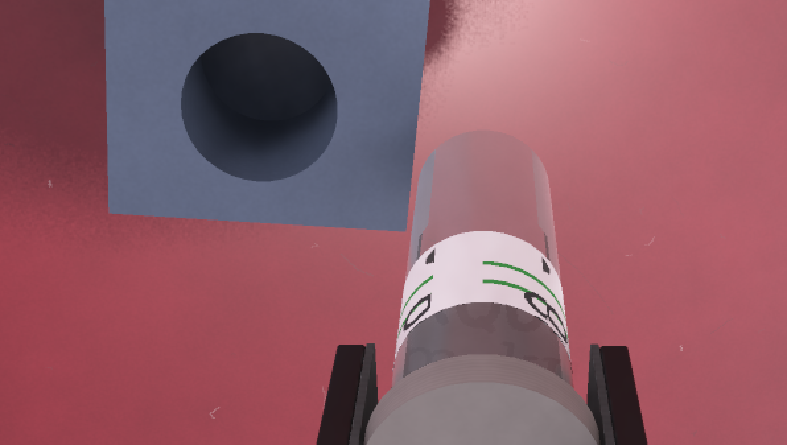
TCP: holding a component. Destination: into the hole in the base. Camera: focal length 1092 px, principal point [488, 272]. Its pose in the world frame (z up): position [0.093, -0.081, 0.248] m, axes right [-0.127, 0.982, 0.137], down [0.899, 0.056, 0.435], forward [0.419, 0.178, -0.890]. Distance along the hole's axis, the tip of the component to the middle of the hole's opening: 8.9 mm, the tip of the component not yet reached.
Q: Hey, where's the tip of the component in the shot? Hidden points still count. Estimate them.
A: [483, 189]

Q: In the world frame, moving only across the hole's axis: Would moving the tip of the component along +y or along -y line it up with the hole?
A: -y

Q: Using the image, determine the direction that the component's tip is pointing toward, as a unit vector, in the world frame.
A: [-0.07, 0.13, -0.99]

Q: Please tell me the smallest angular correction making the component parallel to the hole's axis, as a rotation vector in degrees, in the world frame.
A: [-7, -4, 0]

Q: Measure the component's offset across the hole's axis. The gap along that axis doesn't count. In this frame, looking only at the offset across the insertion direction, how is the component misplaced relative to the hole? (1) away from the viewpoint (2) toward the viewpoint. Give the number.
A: 1

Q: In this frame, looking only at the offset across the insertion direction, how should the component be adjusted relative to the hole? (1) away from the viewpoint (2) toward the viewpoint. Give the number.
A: 2

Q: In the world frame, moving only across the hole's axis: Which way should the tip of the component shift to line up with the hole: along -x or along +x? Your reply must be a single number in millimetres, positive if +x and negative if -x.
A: -8

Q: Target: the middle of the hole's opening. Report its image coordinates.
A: [260, 109]

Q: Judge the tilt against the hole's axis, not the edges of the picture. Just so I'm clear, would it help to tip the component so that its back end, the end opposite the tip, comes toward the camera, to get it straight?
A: Yes

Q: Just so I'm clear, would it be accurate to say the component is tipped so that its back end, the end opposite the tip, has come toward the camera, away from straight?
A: No

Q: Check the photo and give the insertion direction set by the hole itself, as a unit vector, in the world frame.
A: [0.00, 0.00, -1.00]

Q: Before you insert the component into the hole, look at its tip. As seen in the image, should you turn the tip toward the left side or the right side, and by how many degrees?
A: The left side, 7.9 degrees

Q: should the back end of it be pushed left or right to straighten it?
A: right

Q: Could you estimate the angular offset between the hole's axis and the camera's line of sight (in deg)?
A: 17.7 degrees

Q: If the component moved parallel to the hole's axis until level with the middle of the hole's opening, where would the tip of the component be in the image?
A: [476, 170]

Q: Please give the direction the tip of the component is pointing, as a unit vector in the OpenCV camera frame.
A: [0.00, -0.49, 0.87]

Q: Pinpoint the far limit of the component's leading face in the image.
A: [487, 241]

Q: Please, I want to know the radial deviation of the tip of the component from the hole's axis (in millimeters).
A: 37 mm
